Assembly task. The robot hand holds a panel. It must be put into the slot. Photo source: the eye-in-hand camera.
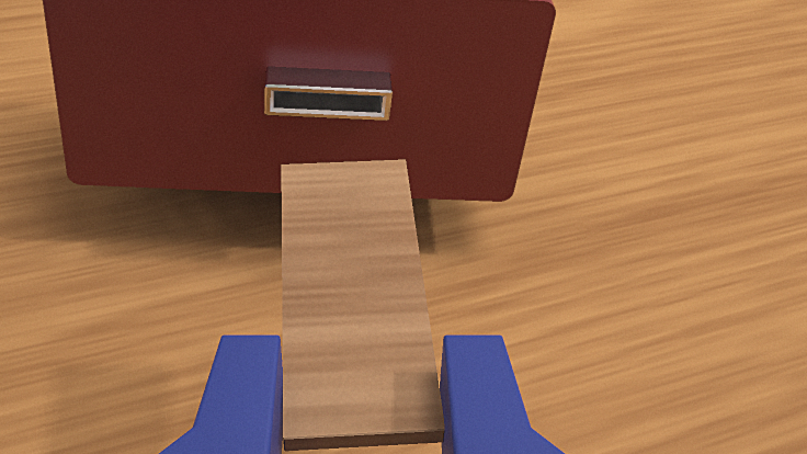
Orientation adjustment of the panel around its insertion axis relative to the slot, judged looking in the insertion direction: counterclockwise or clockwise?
clockwise
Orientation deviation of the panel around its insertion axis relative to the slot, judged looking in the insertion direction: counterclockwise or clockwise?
counterclockwise
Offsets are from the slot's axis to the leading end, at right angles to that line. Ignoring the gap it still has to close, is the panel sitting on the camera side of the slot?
Yes
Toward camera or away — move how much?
9 mm away from the camera.
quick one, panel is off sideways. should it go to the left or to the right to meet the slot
to the left
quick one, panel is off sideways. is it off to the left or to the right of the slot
to the right
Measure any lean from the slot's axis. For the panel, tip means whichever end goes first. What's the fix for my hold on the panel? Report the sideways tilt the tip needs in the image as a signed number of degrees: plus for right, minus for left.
2°
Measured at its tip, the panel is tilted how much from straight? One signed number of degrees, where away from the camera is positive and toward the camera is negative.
-4°
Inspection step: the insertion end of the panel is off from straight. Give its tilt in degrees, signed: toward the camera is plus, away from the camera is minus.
4°
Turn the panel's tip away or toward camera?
away
